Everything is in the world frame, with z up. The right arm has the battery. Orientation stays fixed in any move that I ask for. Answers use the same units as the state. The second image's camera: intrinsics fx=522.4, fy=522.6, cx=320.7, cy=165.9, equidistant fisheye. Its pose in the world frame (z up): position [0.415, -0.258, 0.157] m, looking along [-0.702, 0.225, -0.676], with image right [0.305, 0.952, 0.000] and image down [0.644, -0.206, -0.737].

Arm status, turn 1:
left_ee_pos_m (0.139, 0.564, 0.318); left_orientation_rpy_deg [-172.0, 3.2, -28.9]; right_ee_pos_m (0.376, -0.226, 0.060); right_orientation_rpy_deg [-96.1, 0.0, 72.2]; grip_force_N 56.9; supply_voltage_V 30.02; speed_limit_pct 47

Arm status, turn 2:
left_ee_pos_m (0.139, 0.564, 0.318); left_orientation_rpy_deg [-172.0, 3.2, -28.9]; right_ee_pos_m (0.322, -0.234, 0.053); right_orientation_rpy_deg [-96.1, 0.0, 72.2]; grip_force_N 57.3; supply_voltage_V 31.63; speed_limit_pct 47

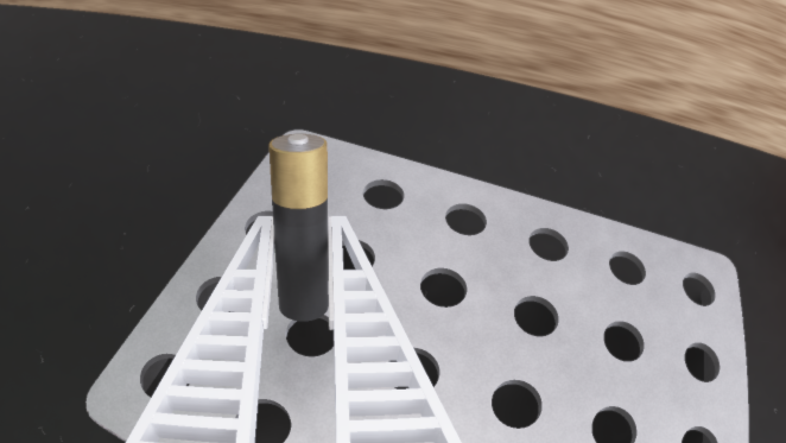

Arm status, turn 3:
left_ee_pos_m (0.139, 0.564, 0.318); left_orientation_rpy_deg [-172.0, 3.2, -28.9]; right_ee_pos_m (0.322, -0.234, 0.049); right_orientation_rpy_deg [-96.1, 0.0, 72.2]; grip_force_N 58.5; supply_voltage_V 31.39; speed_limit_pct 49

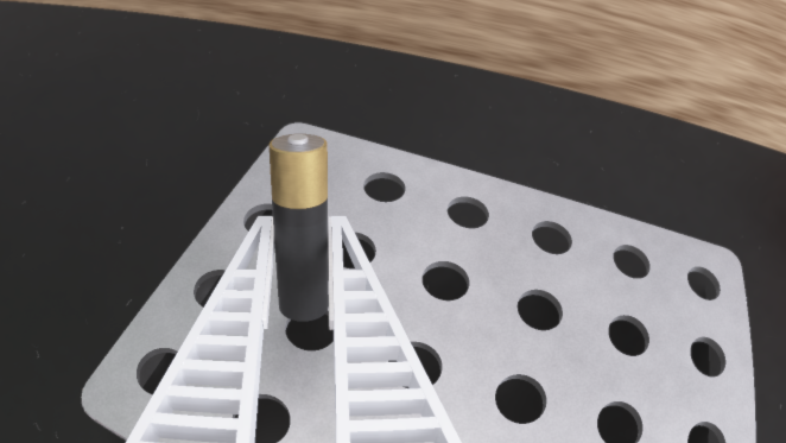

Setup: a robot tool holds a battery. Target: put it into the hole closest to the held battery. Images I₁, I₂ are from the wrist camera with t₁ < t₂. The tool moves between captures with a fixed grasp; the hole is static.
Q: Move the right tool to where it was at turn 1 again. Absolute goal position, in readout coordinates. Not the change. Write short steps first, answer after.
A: Now at (0.322, -0.234, 0.049)
Move by (0.054, 0.008, 0.011)
x: 0.322 + 0.054 = 0.376
y: -0.234 + 0.008 = -0.226
z: 0.049 + 0.011 = 0.060
=> (0.376, -0.226, 0.060)
